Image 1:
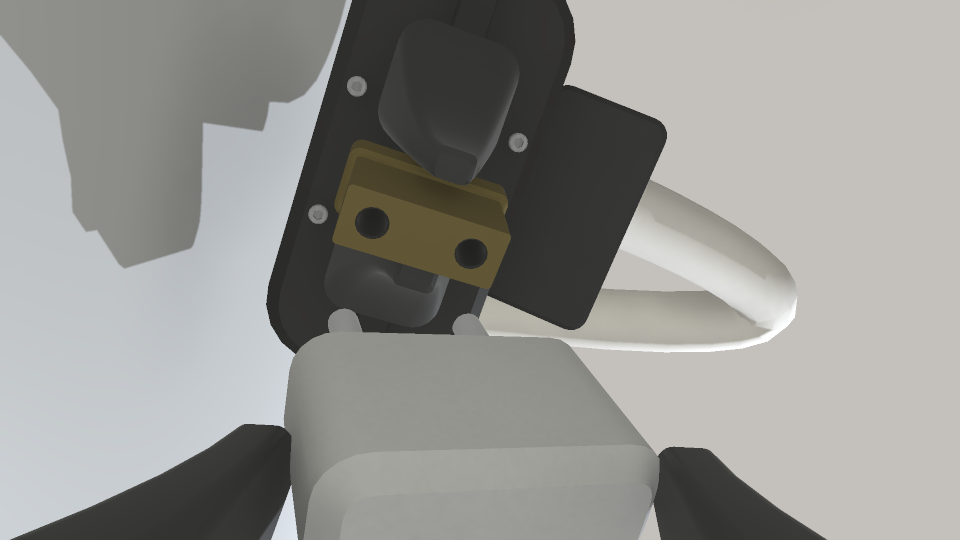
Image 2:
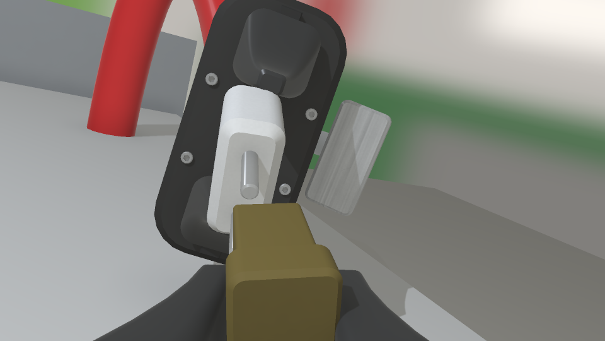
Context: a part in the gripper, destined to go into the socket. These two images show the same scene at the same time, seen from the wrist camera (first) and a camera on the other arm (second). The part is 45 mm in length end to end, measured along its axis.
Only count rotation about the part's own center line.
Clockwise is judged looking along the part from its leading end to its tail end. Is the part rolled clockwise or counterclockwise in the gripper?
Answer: Counterclockwise

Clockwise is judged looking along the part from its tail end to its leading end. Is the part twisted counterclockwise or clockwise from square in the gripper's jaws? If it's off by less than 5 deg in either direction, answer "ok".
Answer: Clockwise
